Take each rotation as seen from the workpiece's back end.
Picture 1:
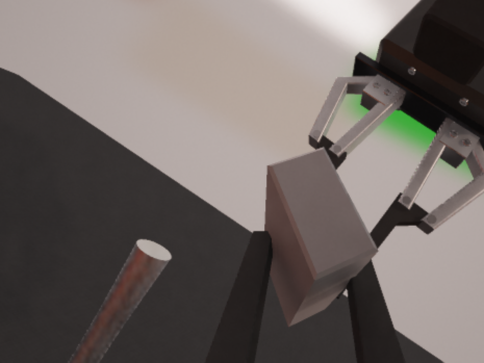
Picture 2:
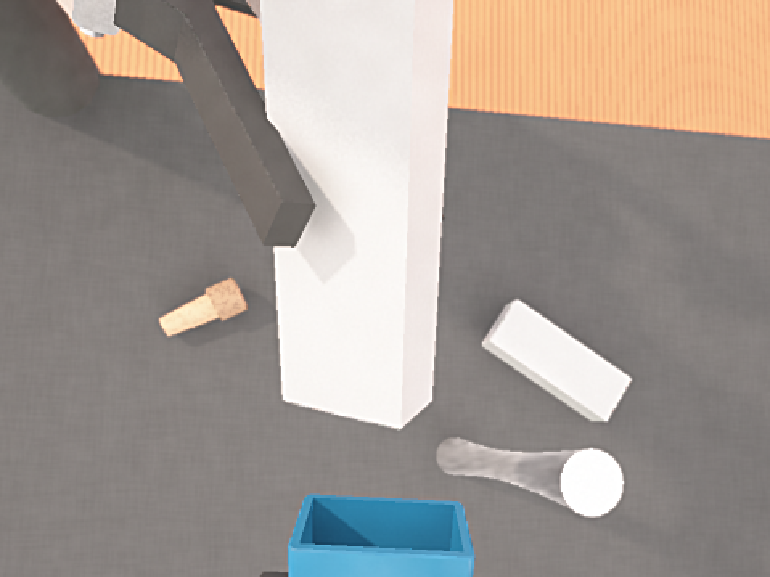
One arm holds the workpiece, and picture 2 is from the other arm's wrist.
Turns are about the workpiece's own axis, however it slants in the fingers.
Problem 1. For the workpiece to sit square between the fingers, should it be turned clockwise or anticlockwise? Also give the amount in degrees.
clockwise, 25°
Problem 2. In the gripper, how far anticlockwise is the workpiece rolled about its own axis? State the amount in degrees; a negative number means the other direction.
25
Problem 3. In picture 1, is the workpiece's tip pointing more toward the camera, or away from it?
away
